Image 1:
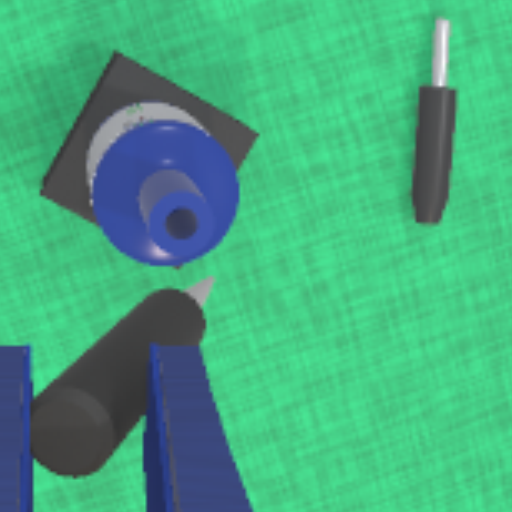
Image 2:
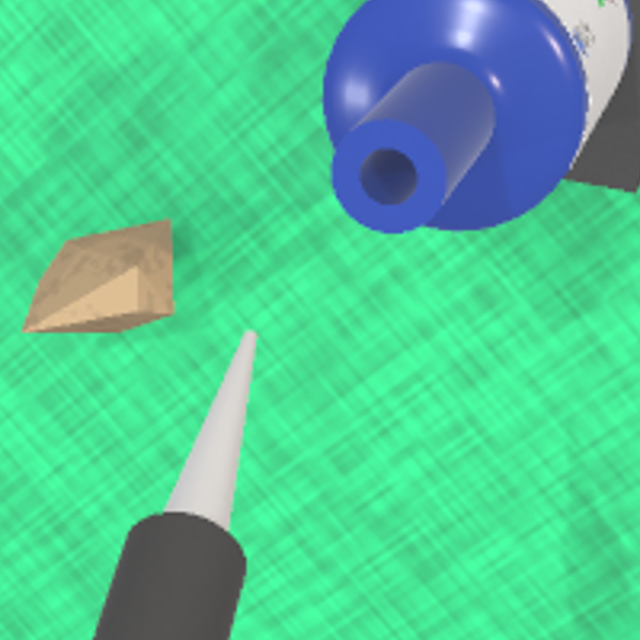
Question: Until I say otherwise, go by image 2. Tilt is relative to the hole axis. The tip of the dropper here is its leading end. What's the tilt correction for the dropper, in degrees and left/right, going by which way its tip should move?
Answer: 6° right

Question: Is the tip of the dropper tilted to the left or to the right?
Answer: The tip is tilted to the left.

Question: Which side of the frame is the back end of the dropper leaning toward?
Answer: Right

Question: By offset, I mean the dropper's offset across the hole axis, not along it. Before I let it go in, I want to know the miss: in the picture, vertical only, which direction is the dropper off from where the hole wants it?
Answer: Down

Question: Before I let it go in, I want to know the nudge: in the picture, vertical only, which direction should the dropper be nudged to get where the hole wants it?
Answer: Up

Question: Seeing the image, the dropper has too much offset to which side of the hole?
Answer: The left

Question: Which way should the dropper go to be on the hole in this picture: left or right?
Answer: right

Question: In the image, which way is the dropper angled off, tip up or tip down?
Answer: Tip up

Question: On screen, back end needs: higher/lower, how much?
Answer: Higher, 18°

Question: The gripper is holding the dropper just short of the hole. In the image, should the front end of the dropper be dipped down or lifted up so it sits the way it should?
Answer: down
